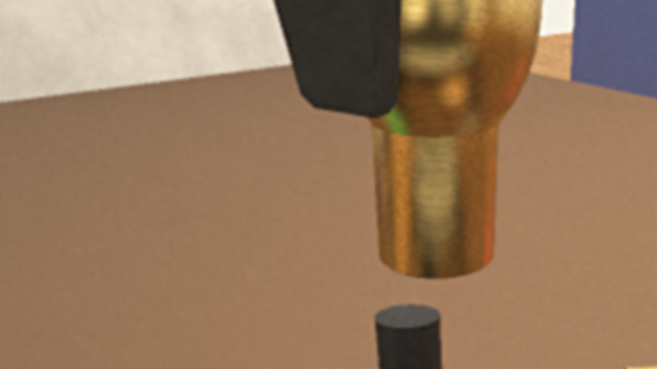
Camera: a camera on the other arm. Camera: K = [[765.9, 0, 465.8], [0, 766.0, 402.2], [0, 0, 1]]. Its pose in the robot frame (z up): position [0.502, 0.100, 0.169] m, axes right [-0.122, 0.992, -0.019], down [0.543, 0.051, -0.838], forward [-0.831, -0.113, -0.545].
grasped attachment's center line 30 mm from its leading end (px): (434, 44)
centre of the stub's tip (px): (407, 315)
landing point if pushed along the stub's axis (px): (439, 322)
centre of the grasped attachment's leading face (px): (436, 254)
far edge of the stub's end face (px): (407, 304)
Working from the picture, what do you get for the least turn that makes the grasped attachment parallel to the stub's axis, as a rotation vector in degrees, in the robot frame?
[3, -8, 0]
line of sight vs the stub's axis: 70°
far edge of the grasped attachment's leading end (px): (434, 231)
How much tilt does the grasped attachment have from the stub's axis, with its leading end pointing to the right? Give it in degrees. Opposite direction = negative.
-1
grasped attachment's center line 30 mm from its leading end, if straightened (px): (428, 41)
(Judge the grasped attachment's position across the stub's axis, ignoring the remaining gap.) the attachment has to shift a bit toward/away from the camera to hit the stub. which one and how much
away, 3.9 mm
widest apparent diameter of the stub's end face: 66 px
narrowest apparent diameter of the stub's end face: 23 px
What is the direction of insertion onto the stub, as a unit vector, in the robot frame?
[0.10, 0.02, -0.99]
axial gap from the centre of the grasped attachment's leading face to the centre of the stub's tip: 11.3 mm
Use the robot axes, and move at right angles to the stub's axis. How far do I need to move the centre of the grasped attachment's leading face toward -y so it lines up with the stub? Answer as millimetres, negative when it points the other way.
5.9
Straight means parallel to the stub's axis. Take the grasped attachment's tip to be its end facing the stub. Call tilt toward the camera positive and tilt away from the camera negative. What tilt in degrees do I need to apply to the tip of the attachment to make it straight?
+8°
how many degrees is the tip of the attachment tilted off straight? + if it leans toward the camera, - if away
-8°
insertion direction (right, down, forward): [0.02, 0.89, 0.45]
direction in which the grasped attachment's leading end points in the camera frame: [-0.01, 0.82, 0.58]
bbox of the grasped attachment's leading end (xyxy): [378, 231, 494, 279]
